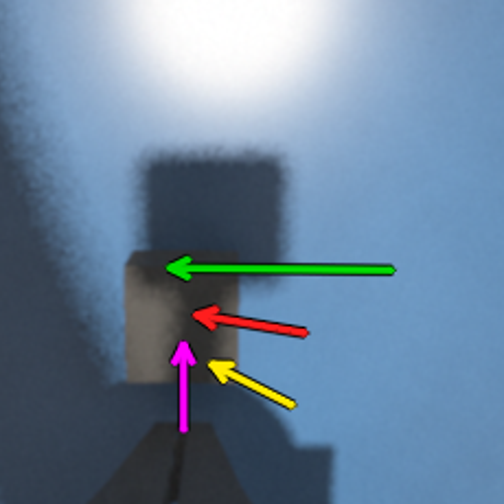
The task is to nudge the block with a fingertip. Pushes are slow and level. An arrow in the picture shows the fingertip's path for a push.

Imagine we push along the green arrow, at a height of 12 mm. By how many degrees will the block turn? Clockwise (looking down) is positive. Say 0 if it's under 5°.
-51
